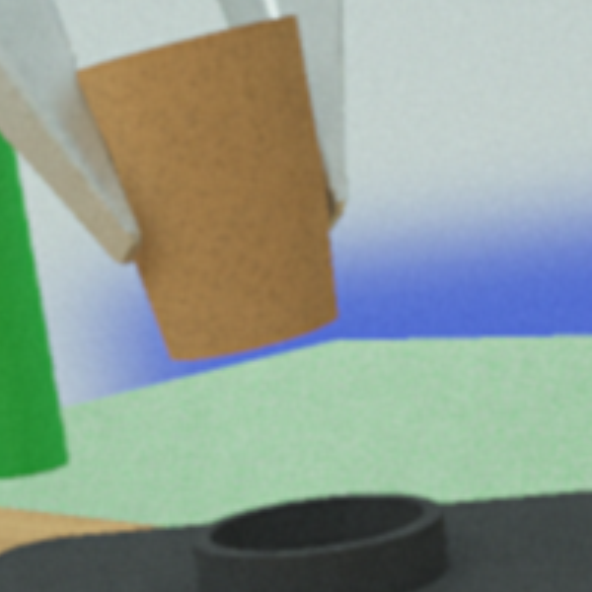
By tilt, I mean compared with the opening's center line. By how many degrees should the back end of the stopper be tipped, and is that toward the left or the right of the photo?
5.9°, toward the right.
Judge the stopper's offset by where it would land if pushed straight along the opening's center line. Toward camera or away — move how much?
14.8 mm toward the camera.
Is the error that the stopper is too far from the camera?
Yes
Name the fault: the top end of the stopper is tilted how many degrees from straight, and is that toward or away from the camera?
2.7 degrees toward the camera
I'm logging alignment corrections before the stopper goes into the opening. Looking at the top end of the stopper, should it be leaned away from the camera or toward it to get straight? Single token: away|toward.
away
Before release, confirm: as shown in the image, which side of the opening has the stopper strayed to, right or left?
Left
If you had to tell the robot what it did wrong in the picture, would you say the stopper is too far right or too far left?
I'd say it's too far left.
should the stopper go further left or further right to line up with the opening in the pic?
further right
